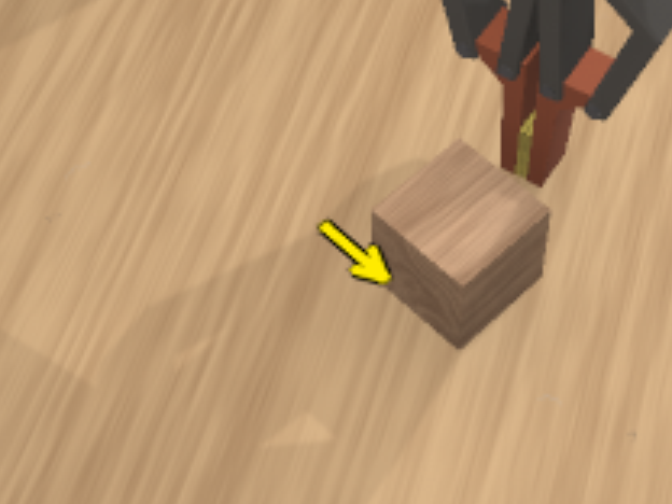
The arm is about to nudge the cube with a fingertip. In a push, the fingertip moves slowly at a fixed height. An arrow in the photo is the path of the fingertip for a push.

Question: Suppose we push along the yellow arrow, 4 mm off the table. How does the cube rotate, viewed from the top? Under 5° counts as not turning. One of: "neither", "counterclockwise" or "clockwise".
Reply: counterclockwise
